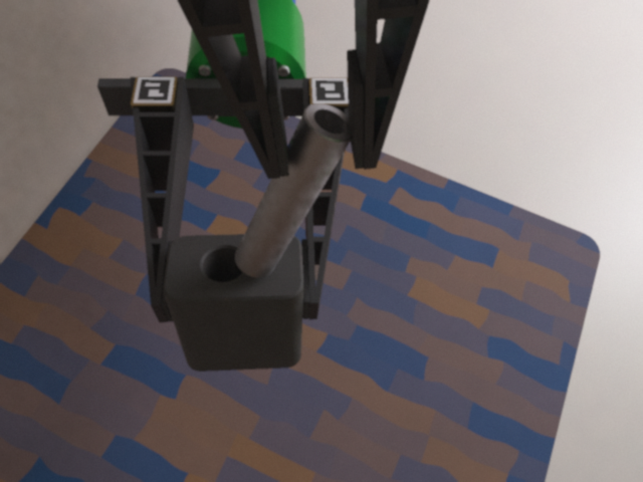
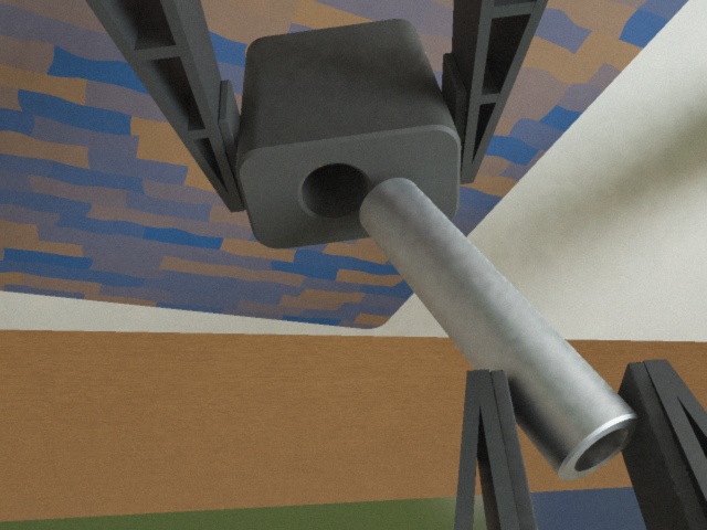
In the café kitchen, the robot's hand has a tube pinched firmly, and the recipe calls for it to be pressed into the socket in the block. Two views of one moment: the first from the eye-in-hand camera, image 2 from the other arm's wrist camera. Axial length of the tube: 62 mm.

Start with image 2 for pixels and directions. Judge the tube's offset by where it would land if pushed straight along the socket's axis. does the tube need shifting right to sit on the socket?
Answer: no
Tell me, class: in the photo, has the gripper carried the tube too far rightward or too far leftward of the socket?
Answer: It has carried it too far rightward.
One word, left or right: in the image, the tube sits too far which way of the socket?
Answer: right
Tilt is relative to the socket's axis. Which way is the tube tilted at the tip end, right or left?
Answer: Left
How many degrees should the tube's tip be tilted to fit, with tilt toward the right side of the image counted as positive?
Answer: 20.5°
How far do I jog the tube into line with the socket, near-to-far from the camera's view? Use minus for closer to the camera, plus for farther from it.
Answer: -2 mm
